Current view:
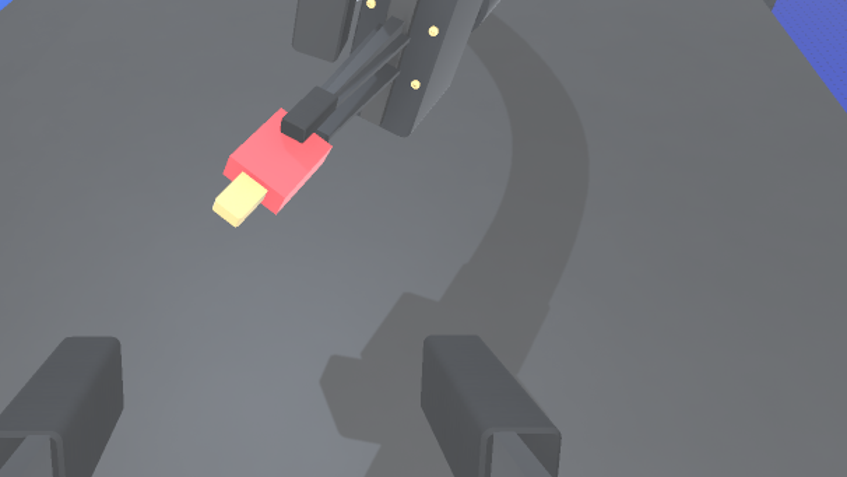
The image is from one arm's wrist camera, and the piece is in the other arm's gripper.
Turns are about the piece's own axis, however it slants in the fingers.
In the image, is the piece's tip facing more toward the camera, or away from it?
Toward
